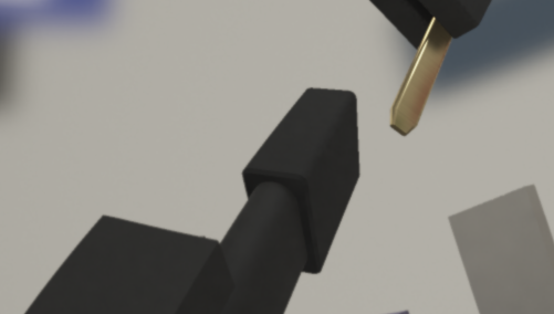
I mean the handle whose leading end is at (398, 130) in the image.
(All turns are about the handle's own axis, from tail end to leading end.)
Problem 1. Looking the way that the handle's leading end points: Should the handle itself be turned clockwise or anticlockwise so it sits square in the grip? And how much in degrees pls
anticlockwise, 5.3°
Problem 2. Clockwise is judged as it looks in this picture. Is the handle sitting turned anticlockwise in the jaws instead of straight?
yes
